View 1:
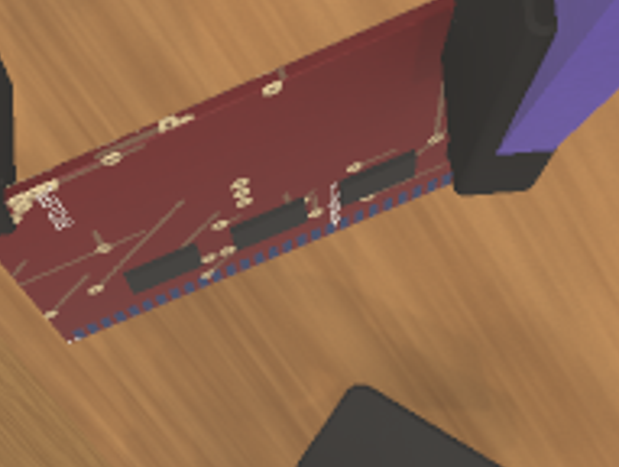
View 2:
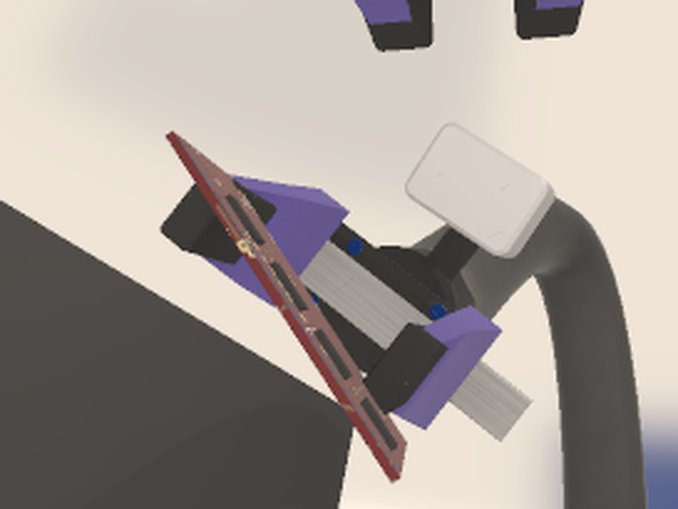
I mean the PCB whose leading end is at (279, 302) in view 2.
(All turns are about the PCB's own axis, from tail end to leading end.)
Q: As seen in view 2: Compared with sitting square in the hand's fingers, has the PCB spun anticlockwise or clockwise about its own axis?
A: Clockwise
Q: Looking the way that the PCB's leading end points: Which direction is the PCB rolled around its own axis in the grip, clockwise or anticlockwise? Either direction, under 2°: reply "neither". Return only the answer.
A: Anticlockwise
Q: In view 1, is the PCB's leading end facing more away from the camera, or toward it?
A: Away
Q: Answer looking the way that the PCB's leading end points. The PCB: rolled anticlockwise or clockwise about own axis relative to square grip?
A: Anticlockwise
